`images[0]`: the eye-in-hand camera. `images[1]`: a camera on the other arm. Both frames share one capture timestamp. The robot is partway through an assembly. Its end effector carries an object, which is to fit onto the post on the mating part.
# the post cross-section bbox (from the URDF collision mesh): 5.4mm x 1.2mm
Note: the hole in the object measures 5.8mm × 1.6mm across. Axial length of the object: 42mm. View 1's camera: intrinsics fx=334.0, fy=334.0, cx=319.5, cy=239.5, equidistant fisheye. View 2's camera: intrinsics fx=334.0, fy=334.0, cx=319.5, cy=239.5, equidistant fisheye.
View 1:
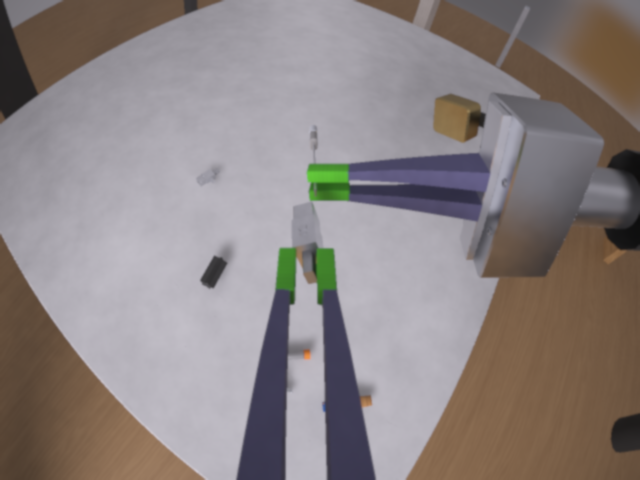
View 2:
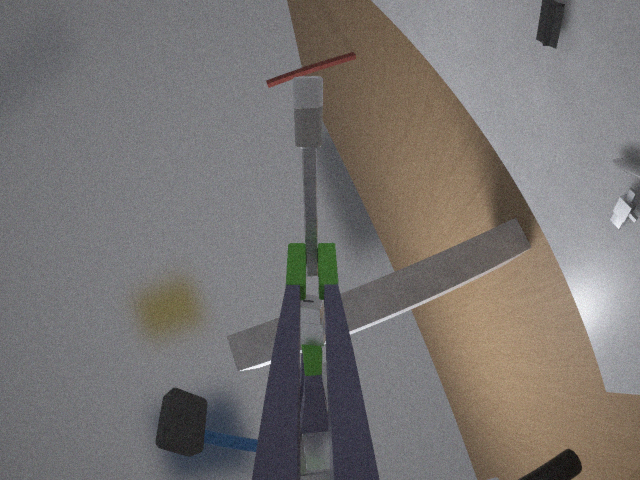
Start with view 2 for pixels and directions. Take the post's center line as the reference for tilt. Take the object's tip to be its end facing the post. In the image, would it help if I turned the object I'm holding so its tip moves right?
Yes

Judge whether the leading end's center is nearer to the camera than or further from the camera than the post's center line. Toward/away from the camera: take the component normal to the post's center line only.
further

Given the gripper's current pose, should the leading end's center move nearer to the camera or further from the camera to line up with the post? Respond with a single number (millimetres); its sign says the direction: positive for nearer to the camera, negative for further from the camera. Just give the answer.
5.0

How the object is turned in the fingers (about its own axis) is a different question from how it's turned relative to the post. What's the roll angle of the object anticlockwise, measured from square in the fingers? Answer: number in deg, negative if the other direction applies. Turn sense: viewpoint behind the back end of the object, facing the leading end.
17.4

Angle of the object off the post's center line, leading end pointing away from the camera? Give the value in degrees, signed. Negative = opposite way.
2.0

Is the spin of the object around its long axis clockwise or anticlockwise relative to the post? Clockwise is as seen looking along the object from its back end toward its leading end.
anticlockwise

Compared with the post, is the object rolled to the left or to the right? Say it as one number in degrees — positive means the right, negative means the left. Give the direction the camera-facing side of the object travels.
-17.5
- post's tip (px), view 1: (315, 193)
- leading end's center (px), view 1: (306, 213)
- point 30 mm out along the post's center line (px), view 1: (316, 227)
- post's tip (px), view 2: (312, 275)
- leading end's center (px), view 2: (308, 301)
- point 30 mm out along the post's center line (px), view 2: (313, 318)
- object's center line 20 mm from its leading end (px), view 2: (310, 326)
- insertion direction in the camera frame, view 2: [-0.01, -0.82, -0.57]
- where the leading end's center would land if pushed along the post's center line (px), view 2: (307, 269)
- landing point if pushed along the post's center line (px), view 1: (306, 190)

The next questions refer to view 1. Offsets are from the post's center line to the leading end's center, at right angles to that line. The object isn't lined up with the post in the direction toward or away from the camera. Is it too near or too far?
Too near

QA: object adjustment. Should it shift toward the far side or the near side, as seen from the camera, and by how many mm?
Far side, 2.2 mm
